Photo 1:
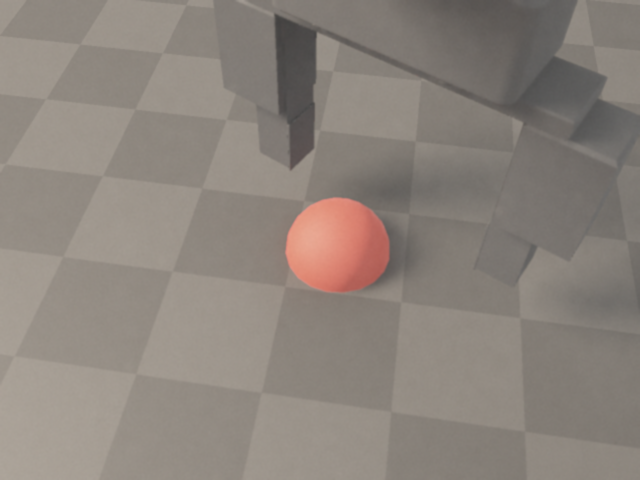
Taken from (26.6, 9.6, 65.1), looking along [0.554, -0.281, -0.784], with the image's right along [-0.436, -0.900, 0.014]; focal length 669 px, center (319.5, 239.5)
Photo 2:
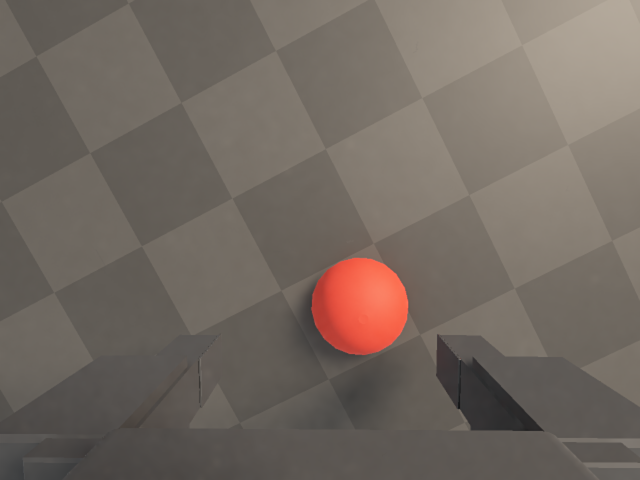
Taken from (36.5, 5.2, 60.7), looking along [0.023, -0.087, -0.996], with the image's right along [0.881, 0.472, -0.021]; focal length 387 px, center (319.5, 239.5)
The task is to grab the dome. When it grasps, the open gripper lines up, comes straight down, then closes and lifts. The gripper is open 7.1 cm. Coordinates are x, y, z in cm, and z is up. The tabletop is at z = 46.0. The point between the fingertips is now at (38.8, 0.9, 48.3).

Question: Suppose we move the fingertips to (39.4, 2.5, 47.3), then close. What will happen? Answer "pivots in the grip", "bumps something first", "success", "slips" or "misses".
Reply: slips

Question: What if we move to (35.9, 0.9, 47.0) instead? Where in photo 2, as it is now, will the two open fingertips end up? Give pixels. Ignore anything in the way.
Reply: (161, 303) and (356, 303)
